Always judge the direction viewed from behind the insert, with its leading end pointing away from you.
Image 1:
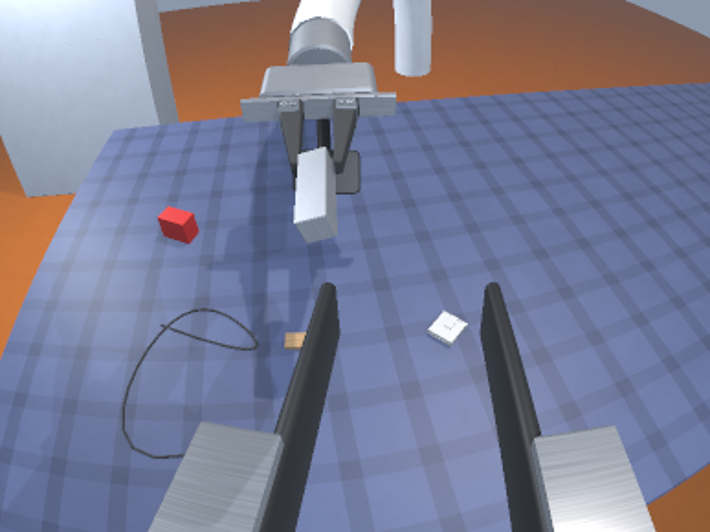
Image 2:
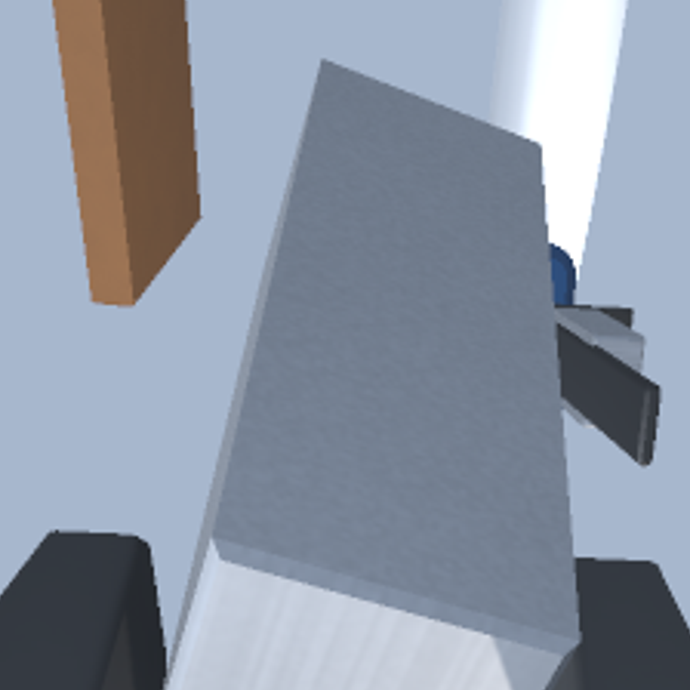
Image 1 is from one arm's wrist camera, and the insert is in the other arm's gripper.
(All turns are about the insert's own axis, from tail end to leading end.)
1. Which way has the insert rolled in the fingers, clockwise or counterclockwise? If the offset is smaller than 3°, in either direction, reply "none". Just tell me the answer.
clockwise
